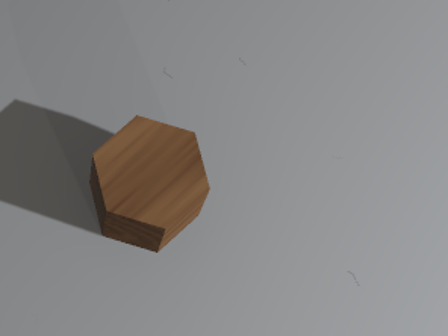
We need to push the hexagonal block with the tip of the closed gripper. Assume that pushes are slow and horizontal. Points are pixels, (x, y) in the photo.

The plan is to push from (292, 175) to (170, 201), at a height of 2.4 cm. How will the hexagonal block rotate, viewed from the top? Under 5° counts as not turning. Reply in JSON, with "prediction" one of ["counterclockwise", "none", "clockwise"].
{"prediction": "clockwise"}
